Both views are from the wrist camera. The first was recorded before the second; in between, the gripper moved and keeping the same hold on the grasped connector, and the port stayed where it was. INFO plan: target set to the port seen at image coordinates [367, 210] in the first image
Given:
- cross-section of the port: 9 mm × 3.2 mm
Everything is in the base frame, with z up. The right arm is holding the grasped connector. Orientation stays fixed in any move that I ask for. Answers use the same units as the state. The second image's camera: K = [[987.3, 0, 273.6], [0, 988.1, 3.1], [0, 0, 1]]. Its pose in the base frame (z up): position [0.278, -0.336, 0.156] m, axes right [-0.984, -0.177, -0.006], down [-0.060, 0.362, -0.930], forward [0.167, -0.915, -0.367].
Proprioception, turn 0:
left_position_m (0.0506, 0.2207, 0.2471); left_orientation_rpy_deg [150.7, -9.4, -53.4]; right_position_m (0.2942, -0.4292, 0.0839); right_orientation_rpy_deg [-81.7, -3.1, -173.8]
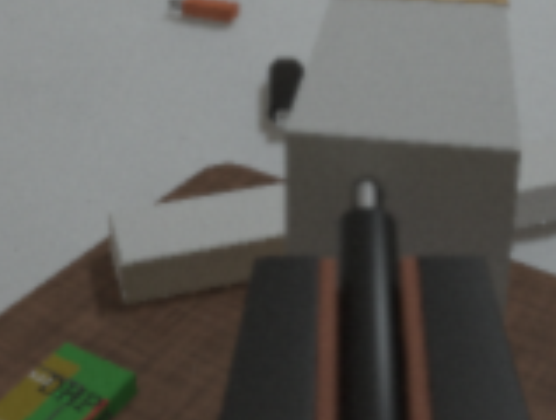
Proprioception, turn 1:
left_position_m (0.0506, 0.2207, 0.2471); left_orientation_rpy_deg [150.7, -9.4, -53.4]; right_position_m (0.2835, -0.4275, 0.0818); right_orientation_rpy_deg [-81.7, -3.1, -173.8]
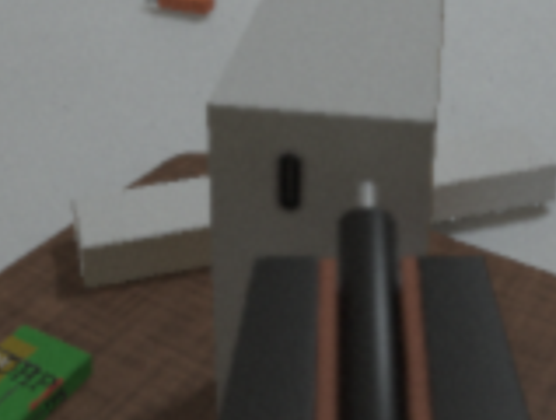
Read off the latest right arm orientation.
[-81.7, -3.1, -173.8]
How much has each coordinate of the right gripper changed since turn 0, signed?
(-0.0107, 0.0017, -0.0021)
